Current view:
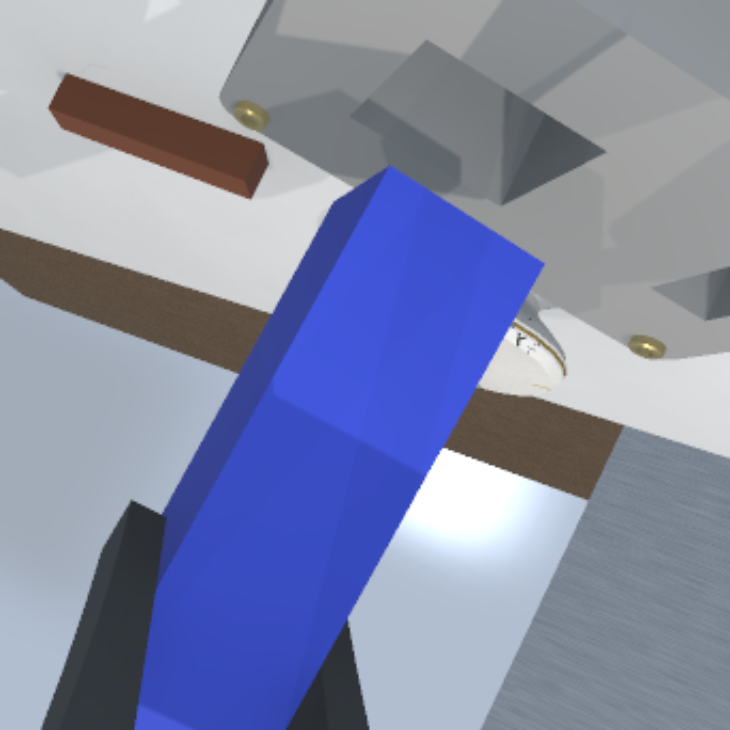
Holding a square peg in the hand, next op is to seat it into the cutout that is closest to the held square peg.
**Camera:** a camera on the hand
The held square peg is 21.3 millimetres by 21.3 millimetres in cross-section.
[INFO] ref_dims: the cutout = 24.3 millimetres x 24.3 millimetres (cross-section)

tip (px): [431, 230]
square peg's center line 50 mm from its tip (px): [235, 585]
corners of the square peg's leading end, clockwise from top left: [333, 201], [389, 165], [545, 263], [465, 283]
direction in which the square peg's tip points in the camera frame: [0.48, -0.88, -0.02]
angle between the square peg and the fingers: 64°
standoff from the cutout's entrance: 12.6 mm
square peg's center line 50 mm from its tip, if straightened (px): [252, 596]
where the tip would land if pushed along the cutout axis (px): [475, 140]
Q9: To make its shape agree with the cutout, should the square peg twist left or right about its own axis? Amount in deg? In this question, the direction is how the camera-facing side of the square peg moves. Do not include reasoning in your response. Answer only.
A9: 0°
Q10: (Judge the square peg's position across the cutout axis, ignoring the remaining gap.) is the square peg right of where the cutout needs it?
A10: yes
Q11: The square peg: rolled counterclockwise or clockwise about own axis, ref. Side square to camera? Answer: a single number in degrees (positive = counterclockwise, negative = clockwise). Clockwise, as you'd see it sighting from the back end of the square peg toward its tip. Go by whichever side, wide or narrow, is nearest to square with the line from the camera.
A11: -15
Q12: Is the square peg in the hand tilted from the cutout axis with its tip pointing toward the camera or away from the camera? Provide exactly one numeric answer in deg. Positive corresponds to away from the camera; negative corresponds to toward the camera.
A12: -4
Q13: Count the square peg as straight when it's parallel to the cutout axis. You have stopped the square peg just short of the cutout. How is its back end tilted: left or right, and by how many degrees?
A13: Left, 3°
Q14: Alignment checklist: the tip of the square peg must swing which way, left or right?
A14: left
